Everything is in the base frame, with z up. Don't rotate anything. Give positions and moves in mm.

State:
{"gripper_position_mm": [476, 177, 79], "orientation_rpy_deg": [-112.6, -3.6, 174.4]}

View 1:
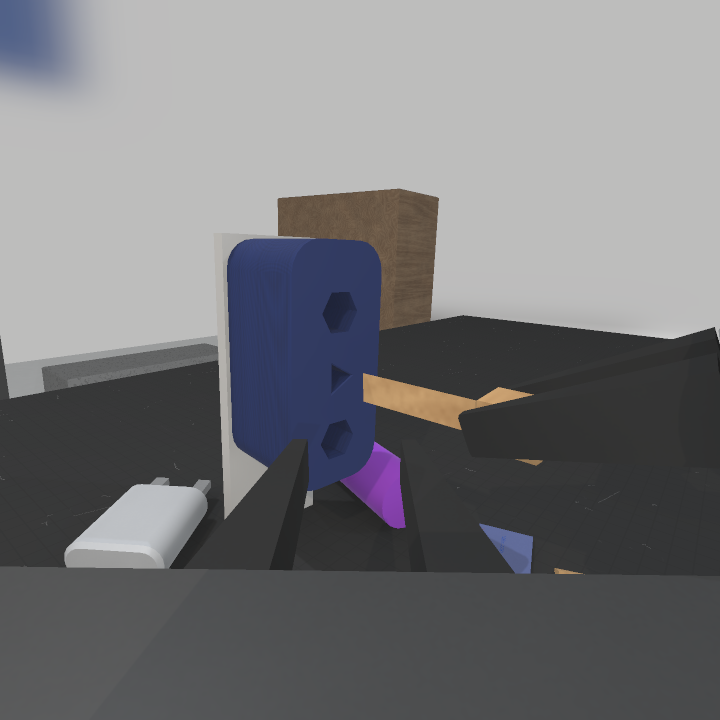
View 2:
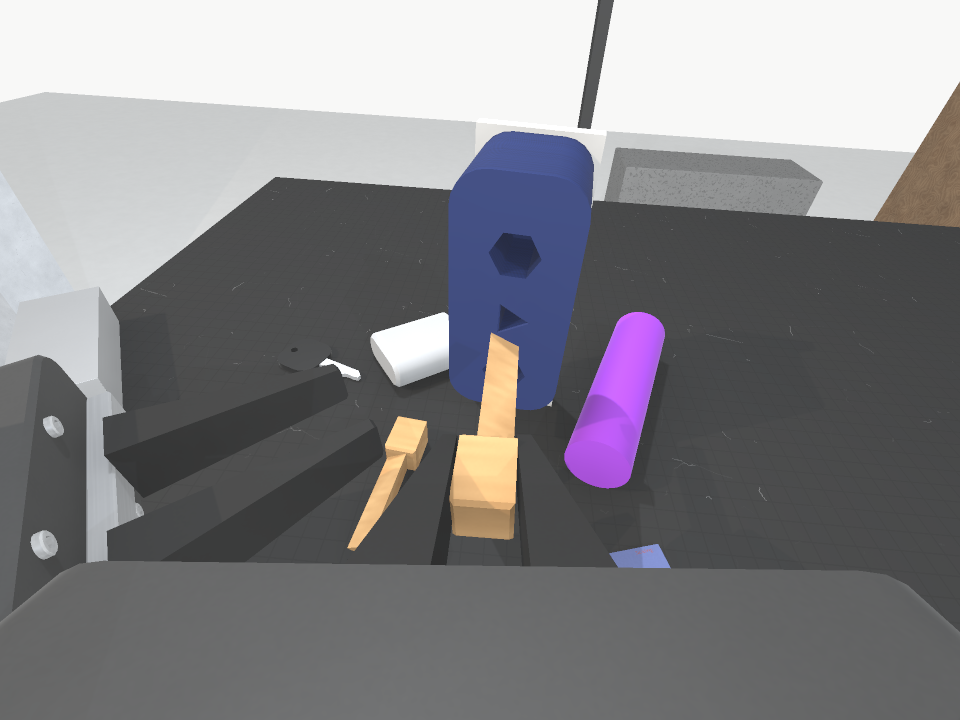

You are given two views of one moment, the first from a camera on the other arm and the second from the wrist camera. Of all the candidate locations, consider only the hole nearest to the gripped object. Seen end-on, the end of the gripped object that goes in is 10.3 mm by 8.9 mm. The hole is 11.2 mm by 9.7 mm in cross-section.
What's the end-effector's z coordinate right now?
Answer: 79 mm
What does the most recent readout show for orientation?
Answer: [-112.6, -3.6, 174.4]
